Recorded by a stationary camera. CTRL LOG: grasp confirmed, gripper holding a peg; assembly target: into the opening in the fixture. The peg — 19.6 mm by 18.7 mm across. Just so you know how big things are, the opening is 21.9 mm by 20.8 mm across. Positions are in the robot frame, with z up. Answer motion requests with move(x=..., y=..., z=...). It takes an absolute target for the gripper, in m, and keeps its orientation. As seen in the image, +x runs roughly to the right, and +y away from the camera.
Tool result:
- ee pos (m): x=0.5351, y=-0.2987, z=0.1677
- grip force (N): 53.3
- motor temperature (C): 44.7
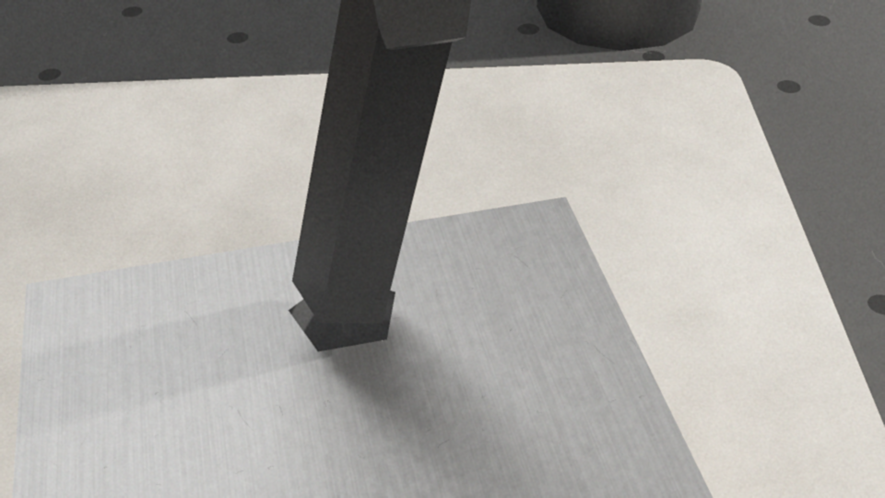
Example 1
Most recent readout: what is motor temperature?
44.7 C
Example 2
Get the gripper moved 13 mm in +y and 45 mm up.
move(x=0.5351, y=-0.2857, z=0.2127)
